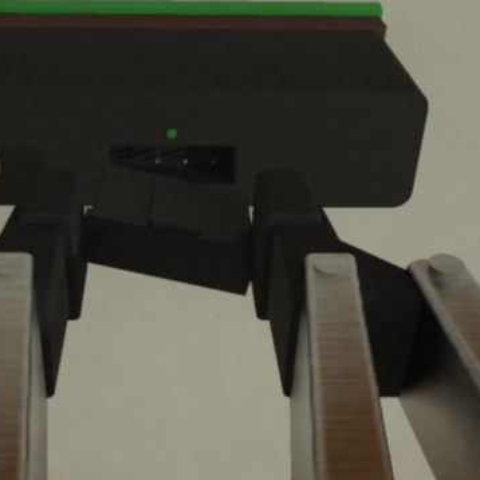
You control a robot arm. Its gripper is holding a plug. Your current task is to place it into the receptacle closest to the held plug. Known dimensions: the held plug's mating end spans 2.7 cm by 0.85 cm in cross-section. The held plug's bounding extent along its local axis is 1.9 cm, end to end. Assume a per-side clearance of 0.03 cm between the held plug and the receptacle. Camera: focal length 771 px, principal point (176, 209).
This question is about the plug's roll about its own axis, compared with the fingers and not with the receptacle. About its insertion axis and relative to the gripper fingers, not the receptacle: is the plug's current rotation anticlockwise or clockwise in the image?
clockwise

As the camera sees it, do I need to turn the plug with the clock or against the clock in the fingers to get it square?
against

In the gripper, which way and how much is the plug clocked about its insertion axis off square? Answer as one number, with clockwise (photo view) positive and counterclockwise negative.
12.7°

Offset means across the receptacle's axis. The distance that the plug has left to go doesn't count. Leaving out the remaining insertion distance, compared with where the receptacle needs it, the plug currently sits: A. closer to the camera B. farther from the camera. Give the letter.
A

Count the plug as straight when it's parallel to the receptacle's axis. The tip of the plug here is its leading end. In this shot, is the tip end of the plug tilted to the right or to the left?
It's tilted to the right.

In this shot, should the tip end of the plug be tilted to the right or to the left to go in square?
It should be tilted to the left.

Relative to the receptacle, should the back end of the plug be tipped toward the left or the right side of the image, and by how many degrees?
Toward the right side, 2.1 degrees

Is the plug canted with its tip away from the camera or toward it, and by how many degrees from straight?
Tip away from the camera, 1.7°

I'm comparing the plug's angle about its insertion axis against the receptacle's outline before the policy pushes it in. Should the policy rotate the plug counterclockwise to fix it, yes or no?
Yes.
